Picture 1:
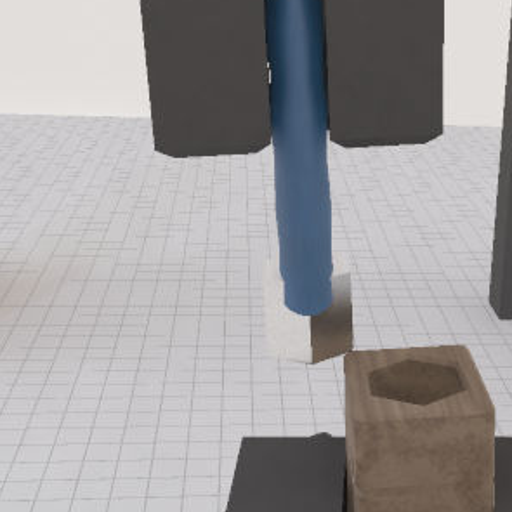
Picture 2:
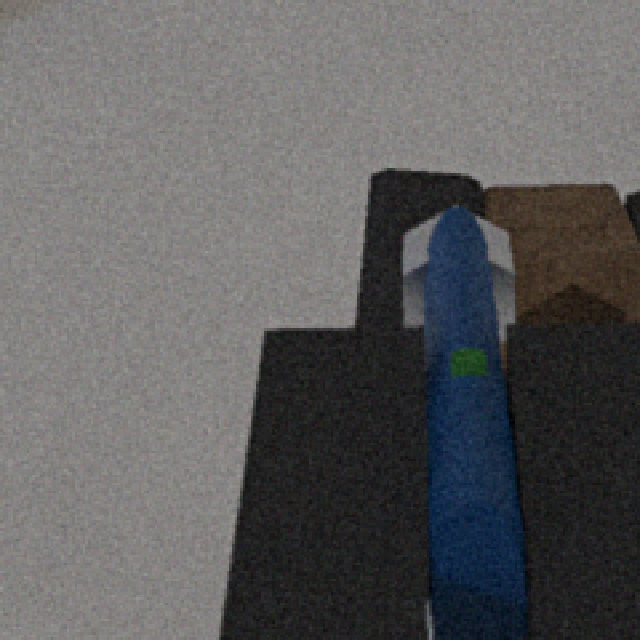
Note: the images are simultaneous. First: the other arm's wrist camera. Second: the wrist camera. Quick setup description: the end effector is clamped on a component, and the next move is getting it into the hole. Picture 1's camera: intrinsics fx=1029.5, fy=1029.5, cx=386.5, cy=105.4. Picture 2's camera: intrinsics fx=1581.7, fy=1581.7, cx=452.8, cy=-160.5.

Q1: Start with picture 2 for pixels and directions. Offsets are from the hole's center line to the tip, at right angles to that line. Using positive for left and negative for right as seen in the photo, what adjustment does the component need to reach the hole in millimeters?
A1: -10.4 mm
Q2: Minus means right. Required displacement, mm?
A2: -10.4 mm
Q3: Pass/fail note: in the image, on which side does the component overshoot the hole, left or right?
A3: Left
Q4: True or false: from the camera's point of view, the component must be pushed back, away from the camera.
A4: True
